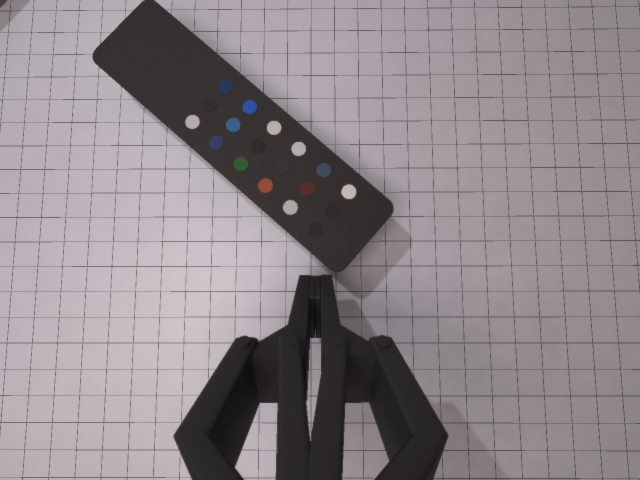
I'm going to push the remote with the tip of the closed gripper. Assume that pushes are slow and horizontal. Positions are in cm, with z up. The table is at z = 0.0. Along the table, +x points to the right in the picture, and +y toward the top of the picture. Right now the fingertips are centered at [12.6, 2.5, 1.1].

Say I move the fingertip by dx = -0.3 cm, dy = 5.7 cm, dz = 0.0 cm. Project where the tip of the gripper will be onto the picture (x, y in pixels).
[310, 181]

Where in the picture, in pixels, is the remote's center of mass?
[244, 138]

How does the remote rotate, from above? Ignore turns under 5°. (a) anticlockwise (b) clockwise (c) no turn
a

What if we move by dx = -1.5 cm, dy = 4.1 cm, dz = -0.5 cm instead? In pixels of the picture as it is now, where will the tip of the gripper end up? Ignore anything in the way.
[287, 214]

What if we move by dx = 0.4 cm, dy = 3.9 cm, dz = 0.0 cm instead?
[324, 215]

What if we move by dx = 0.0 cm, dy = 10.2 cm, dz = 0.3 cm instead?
[315, 92]
